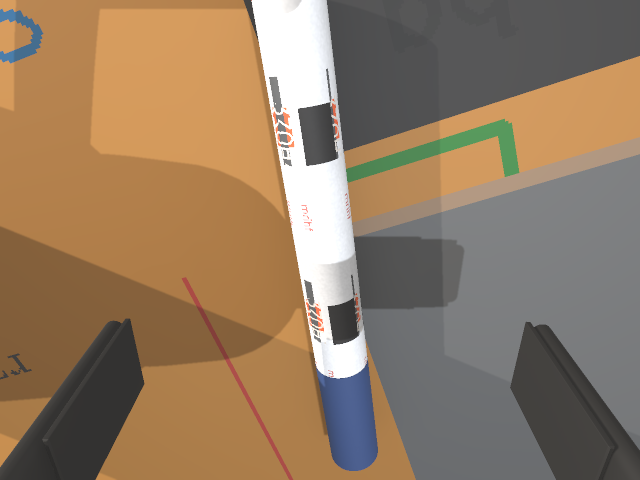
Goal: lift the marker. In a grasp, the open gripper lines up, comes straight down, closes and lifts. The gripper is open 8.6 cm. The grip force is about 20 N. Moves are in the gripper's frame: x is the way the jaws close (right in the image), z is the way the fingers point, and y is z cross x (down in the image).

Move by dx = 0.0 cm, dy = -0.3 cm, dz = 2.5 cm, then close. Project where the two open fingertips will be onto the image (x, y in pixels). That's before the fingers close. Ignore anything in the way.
[171, 284] and [485, 286]

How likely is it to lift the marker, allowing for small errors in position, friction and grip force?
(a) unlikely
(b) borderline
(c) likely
b

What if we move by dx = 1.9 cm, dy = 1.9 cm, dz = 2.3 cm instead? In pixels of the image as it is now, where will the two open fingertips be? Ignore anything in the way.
[243, 351] and [541, 354]
